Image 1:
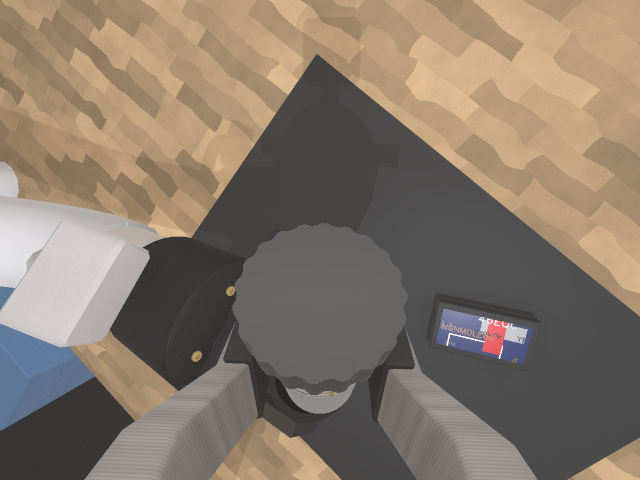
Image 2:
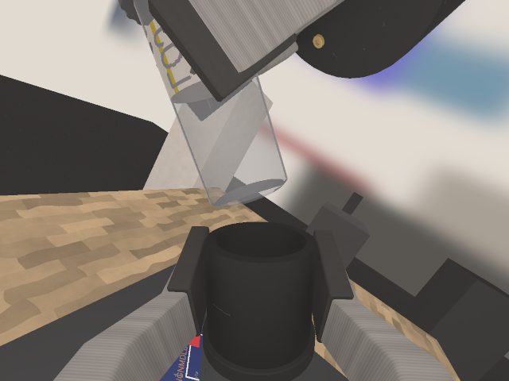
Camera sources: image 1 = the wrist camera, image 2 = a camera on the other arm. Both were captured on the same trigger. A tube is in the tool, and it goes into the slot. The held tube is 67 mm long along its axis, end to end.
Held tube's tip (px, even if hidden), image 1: (319, 373)
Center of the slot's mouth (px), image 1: (308, 374)
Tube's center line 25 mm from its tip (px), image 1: (319, 353)
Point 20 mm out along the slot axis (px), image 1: (304, 382)
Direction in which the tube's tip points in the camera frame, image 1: [0.00, 0.59, 0.80]
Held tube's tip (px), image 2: (249, 191)
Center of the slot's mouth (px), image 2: (260, 237)
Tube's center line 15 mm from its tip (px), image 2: (234, 147)
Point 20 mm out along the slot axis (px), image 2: (262, 175)
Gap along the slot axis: 14.2 mm
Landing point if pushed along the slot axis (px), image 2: (248, 233)
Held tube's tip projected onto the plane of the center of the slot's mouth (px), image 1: (320, 369)

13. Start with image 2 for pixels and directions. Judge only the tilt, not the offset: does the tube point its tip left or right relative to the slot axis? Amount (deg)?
19 deg right

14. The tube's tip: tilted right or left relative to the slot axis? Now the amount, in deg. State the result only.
19 deg right

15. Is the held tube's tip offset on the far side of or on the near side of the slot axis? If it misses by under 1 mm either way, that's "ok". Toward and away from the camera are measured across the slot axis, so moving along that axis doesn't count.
Far side

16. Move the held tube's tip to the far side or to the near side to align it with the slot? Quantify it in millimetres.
3.8 mm to the near side

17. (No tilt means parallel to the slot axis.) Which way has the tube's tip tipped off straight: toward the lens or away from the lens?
Away from the lens, by 5°.

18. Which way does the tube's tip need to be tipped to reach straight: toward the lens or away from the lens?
Toward the lens, by 5°.

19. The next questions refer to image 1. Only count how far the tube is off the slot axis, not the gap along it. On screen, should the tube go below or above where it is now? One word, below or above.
below

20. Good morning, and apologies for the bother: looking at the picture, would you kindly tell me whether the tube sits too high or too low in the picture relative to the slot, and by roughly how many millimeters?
Too high, by 2.2 mm

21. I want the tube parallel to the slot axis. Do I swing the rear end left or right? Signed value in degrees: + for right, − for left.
-3

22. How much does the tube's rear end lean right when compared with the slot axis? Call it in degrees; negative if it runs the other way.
+3
